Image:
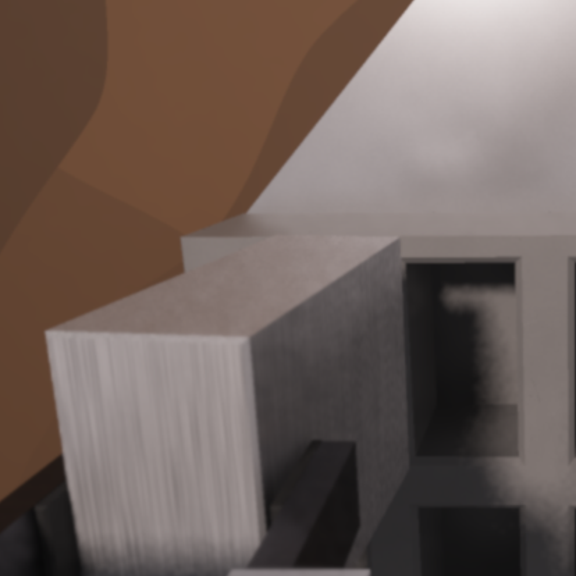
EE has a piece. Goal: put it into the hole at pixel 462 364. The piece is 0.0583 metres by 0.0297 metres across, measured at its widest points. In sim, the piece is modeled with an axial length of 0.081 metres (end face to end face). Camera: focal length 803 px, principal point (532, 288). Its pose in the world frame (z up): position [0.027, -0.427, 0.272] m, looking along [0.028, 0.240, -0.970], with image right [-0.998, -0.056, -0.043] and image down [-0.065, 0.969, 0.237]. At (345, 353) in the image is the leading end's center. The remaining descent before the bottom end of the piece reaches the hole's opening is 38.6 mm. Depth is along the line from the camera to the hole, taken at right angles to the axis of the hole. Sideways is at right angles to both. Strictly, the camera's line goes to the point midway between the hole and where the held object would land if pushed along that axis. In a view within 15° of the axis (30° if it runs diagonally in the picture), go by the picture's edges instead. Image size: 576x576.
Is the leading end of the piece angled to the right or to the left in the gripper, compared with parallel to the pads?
right
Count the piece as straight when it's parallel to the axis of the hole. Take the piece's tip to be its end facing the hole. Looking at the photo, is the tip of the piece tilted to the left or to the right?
To the right.
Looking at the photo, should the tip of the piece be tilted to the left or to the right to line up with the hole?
To the left.
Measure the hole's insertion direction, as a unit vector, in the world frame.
[0.00, 0.00, -1.00]
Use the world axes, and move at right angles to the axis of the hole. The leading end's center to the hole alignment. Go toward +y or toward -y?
+y
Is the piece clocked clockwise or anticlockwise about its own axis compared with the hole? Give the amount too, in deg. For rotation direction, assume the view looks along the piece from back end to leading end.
clockwise, 1 deg
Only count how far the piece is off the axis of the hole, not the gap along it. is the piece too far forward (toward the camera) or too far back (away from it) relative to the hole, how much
too far forward, 1.7 mm
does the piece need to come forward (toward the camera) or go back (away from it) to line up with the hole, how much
back, 1.7 mm
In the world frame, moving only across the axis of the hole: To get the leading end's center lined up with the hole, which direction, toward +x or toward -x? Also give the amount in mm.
-x, 24.0 mm
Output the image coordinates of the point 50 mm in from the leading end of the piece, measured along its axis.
(256, 439)
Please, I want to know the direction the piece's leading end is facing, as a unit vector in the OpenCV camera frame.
[0.10, -0.23, 0.97]
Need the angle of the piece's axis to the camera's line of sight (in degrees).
26 deg
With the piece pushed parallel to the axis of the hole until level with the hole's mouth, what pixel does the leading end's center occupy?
(381, 311)
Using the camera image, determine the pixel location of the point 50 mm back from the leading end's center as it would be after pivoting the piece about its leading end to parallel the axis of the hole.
(272, 440)
